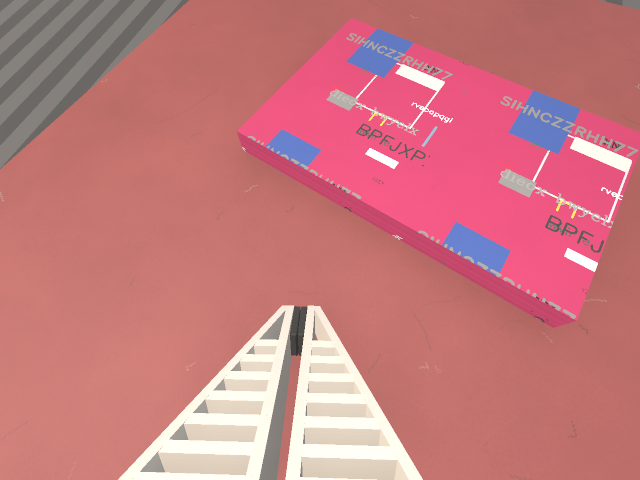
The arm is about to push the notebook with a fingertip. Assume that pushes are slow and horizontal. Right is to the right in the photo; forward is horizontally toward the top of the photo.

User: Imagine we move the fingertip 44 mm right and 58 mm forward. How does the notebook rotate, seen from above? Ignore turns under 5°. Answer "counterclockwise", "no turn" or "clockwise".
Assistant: no turn

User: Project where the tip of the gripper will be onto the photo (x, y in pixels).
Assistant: (406, 180)
